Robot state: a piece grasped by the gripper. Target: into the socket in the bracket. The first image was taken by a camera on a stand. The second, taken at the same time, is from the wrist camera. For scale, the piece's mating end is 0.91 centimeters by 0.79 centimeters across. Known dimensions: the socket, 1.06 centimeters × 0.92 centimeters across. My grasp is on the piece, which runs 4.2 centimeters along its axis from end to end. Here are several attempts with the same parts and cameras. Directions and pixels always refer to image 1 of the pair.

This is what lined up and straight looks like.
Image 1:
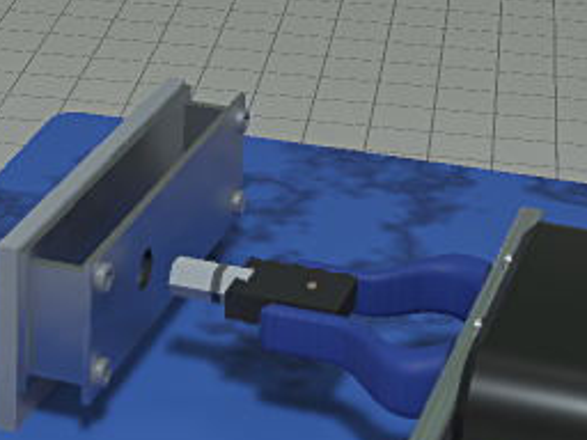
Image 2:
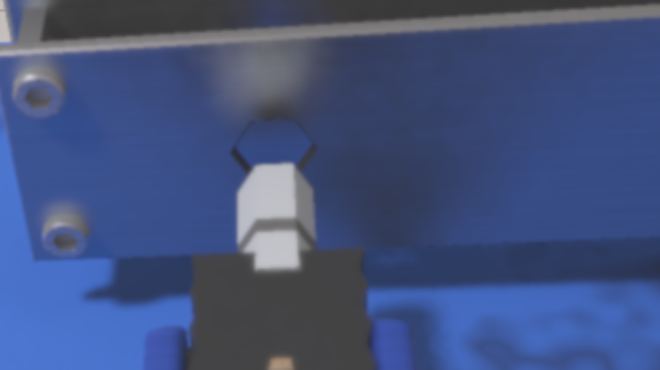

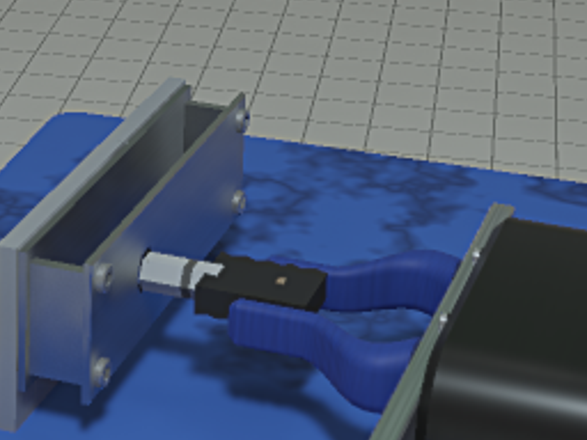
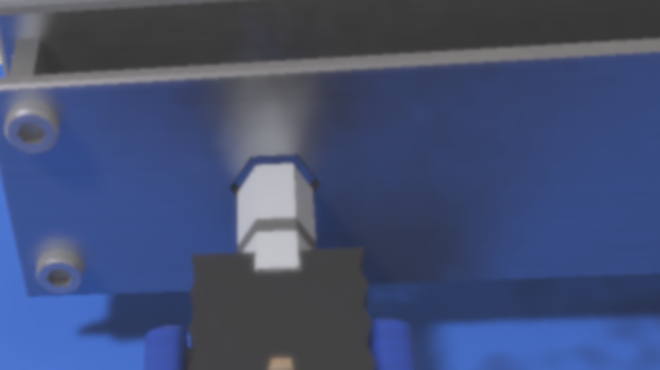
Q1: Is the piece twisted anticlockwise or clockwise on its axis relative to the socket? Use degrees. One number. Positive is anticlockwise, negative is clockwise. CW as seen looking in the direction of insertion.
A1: 0
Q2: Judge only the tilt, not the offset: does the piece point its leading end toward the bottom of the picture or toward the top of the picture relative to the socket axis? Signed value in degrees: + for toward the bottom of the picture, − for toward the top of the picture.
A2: 0
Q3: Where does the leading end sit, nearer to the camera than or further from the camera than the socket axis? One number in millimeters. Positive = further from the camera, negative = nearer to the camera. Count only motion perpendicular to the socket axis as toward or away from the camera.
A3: 0.1
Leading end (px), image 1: [145, 270]
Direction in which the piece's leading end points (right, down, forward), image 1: [-0.95, -0.13, 0.30]

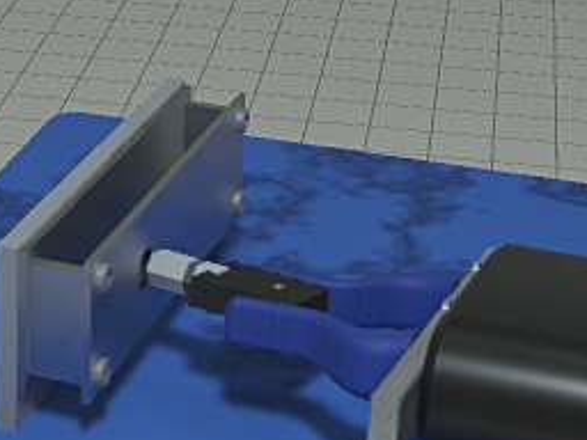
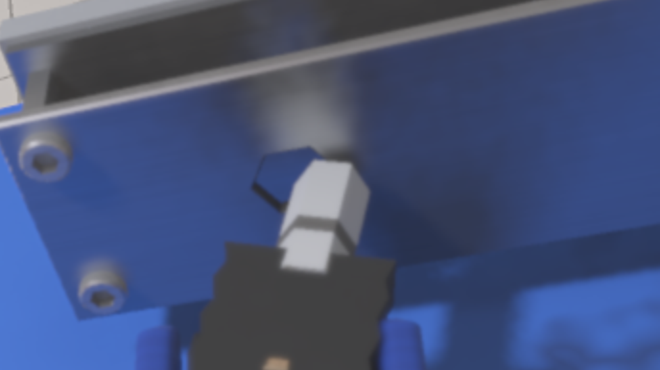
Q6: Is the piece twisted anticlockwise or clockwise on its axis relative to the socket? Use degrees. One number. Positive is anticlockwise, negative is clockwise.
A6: -10
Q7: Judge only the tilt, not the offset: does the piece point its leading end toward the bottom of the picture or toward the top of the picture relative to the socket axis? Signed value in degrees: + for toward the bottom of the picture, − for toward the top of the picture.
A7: -5
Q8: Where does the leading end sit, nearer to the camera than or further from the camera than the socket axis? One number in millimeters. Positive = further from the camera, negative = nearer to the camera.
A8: 4.4
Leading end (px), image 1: [155, 266]
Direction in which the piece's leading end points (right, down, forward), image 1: [-0.85, -0.16, 0.50]

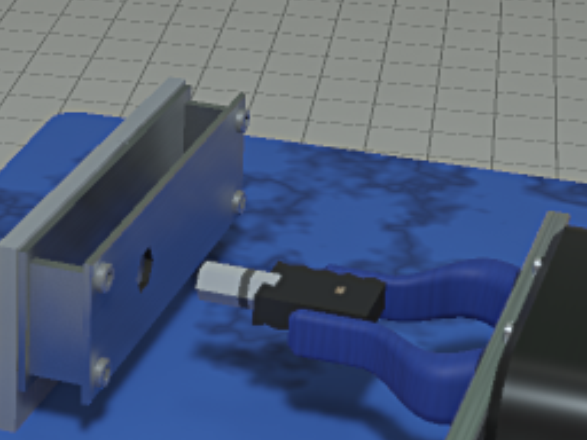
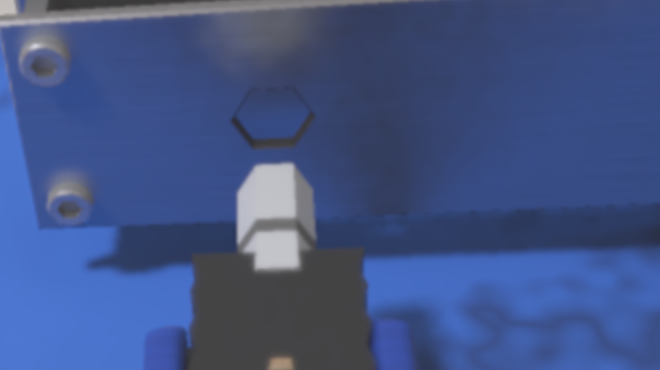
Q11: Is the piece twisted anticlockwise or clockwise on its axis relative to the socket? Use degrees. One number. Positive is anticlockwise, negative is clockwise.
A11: 0
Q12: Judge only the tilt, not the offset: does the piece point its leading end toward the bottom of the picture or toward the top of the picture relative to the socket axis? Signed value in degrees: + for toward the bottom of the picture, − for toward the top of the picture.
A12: 0
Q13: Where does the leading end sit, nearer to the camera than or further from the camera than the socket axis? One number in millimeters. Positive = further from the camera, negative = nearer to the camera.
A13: 0.0
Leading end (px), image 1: [202, 280]
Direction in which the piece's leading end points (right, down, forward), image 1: [-0.95, -0.12, 0.30]
